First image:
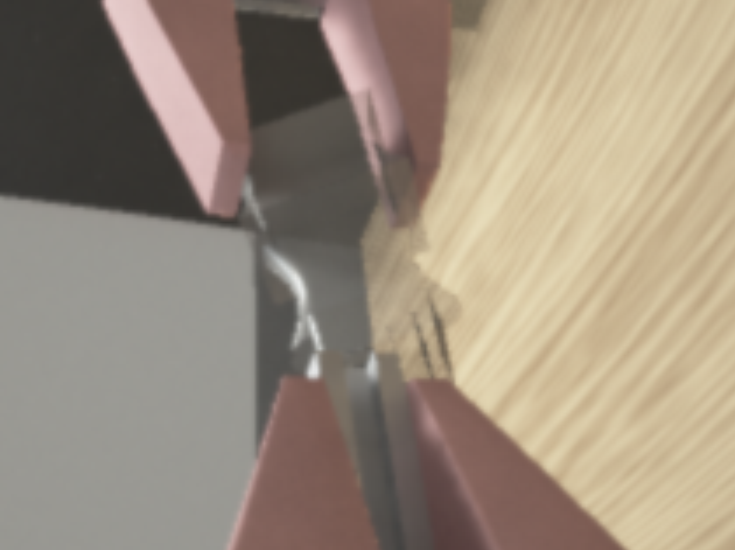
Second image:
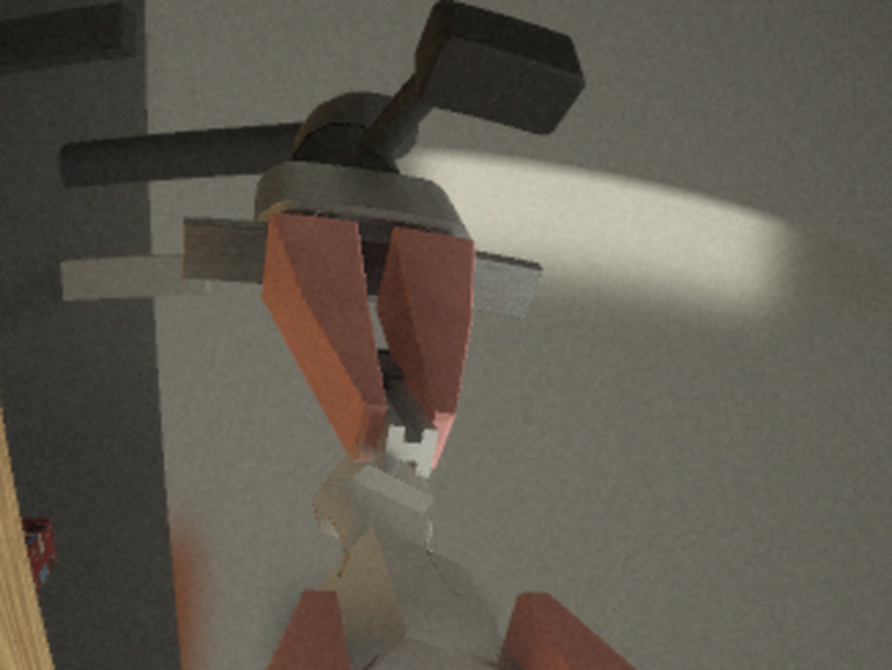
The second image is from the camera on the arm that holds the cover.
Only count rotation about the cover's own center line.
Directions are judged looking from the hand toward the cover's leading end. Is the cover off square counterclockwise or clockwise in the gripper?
Clockwise
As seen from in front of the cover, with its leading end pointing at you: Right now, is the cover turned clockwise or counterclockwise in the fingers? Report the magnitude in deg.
Counterclockwise, 27.8°
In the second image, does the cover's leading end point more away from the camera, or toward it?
Away
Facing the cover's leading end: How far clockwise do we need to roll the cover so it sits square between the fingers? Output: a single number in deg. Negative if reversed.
27.8
